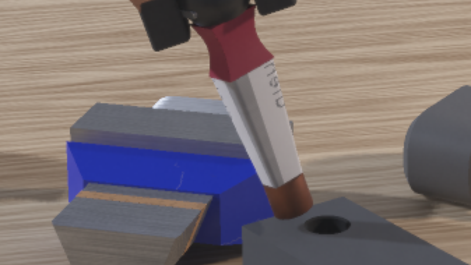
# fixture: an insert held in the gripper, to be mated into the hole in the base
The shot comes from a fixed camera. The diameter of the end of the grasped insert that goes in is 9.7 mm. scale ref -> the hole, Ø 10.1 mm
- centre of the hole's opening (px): [327, 224]
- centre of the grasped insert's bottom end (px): [294, 209]
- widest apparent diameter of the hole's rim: 43 px
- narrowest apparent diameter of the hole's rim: 17 px
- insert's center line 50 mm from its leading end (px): [224, 19]
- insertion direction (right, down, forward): [0.01, 0.96, 0.27]
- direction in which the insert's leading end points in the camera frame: [0.31, 0.91, 0.28]
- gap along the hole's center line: 4.2 mm
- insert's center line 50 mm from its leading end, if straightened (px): [291, 6]
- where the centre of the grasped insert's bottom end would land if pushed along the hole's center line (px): [294, 226]

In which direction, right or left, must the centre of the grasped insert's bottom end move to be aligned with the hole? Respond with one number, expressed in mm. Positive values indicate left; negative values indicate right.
-7.7

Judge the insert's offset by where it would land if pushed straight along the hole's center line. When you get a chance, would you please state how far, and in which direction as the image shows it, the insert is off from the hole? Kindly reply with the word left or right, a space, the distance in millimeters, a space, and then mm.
left 7.7 mm

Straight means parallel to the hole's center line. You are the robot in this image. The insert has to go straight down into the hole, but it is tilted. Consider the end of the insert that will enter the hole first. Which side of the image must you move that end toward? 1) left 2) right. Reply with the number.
1

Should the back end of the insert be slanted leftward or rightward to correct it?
It should be slanted rightward.

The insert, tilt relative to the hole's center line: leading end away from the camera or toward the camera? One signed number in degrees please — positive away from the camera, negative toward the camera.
1
